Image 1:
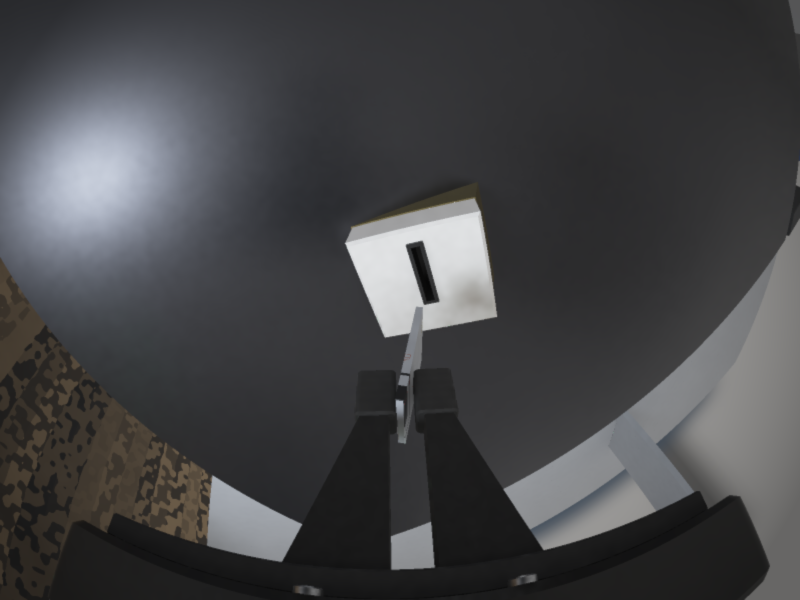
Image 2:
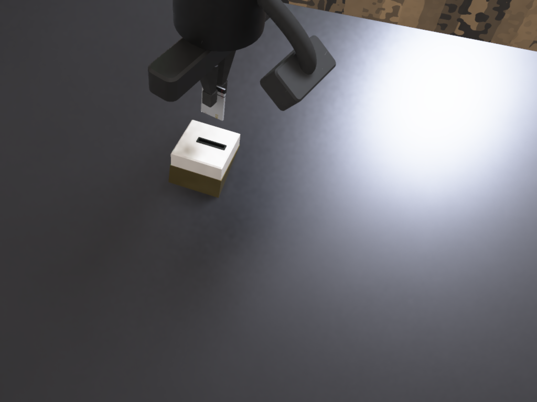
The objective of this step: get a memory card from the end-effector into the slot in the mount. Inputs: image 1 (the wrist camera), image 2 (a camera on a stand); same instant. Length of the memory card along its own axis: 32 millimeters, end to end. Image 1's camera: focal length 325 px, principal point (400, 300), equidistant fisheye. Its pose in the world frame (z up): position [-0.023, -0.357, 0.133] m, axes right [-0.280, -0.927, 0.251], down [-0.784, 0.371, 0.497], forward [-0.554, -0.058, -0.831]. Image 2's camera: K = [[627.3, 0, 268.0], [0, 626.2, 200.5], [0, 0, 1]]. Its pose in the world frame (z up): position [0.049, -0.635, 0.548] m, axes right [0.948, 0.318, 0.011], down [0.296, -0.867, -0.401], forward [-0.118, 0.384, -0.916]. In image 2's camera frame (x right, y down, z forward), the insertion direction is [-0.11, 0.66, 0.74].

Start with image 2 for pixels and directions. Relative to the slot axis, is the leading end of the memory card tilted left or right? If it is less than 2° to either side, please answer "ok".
ok
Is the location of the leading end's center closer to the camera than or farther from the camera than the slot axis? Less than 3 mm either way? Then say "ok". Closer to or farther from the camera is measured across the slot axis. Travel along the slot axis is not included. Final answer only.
ok
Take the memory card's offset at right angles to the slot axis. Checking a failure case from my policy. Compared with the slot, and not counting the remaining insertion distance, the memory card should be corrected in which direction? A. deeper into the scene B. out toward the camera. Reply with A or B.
B
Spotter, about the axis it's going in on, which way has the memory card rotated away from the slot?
Clockwise
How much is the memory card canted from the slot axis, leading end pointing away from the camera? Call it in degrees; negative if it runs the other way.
-9
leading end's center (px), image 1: (419, 334)
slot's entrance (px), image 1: (423, 275)
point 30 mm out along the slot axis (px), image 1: (423, 325)
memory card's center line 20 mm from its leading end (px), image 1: (408, 386)
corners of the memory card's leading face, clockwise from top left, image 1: (416, 306), (423, 306), (421, 358), (415, 358)
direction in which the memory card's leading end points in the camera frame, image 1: [0.18, -0.65, 0.74]
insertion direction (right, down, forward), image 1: [0.06, -0.59, 0.81]
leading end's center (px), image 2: (212, 115)
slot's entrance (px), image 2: (211, 143)
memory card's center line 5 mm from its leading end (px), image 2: (212, 111)
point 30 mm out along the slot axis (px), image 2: (212, 119)
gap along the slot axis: 32.4 mm
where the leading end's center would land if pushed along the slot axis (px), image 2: (210, 141)
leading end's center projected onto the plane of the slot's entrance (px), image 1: (420, 279)
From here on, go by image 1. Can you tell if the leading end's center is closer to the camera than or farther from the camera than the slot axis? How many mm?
1.9 mm farther
